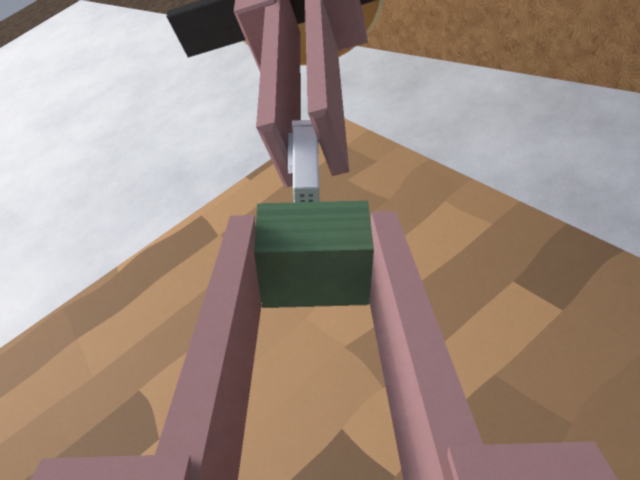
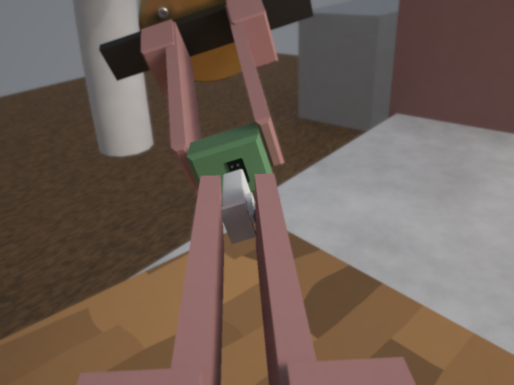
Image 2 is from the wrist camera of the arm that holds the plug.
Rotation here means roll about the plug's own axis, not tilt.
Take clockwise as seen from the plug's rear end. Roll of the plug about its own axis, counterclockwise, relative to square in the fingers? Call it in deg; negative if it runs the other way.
+16
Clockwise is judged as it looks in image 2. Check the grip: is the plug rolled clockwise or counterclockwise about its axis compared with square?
Counterclockwise
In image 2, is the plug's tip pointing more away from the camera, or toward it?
Away
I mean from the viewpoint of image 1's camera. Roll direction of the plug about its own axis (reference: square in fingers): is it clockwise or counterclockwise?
Clockwise
